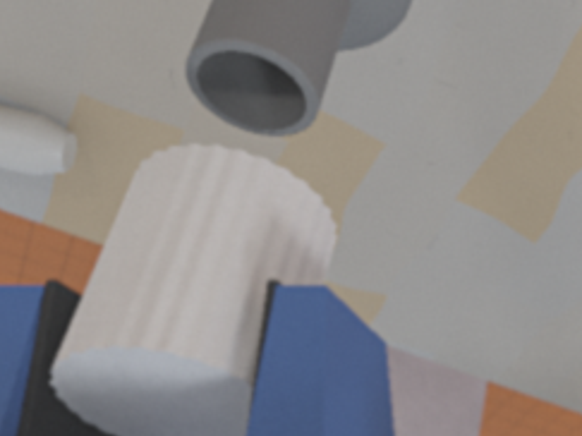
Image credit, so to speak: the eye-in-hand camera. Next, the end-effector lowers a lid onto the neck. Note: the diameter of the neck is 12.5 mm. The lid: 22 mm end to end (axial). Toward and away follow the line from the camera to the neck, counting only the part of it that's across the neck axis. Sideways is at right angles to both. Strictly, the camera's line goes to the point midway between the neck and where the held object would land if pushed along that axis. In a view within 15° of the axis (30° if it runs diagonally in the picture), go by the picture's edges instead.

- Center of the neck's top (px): [252, 91]
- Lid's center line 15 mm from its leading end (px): [195, 337]
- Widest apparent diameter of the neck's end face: 142 px
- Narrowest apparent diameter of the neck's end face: 84 px
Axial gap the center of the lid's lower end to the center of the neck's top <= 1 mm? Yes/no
No
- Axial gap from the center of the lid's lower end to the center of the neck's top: 13 mm
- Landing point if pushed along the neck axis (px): [269, 121]
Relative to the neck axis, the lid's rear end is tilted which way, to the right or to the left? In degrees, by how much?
0°
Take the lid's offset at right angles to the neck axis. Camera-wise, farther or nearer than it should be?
Farther
